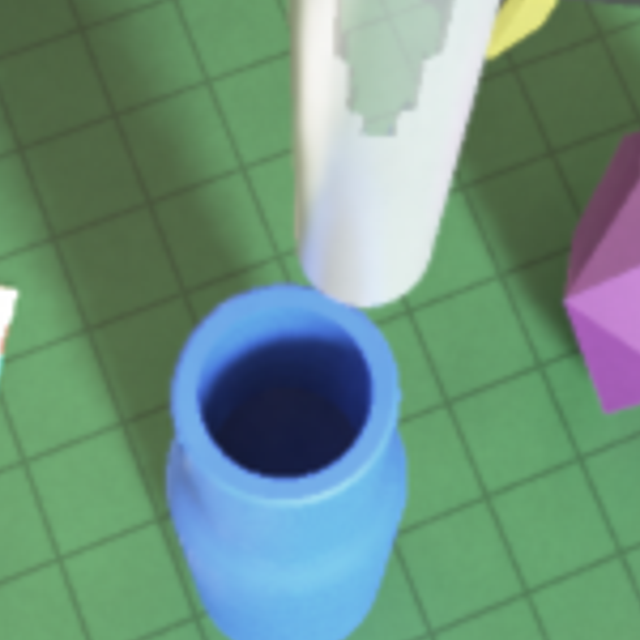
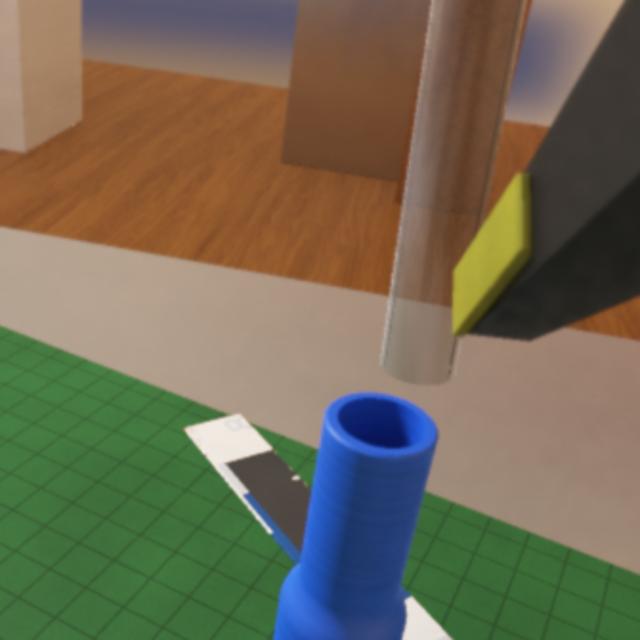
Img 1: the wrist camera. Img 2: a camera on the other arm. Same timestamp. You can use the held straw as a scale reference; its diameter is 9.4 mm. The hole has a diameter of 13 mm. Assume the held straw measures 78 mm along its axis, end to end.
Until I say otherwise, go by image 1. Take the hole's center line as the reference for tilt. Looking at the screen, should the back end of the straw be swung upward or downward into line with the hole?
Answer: upward
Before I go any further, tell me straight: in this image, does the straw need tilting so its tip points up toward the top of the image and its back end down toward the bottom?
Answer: No
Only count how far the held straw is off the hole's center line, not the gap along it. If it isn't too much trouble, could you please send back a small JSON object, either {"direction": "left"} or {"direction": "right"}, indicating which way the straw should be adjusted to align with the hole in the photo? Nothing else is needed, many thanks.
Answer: {"direction": "left"}
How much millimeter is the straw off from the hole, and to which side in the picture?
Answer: 5.2 mm to the right
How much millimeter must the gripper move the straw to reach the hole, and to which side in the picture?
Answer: 5.2 mm to the left
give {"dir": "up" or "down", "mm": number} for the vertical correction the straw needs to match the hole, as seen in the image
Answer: {"dir": "down", "mm": 7.8}
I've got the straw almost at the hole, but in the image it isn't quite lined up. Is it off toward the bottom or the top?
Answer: top
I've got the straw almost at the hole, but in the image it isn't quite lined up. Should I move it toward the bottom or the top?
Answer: bottom
